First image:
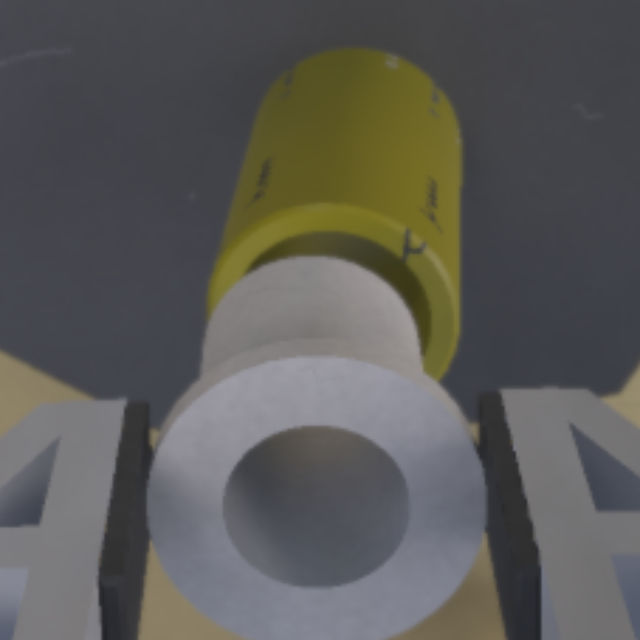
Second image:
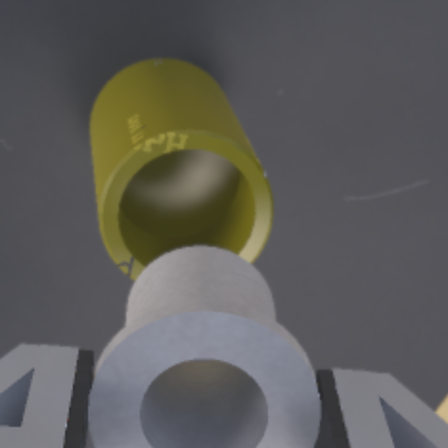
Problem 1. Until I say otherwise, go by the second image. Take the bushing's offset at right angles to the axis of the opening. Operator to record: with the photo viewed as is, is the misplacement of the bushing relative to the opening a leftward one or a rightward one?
Leftward
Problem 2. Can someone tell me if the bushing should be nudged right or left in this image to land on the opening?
It should be nudged right.
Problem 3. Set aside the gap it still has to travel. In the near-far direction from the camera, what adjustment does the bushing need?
Move it nearer the camera.
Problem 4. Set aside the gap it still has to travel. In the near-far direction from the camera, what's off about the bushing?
It's too far from the camera.
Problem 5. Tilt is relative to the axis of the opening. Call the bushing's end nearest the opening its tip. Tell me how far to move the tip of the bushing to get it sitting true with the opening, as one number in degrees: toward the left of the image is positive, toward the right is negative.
7°
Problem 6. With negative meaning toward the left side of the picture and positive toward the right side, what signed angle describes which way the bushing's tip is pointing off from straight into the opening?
+7°
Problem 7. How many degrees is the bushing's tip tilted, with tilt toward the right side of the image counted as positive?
7°
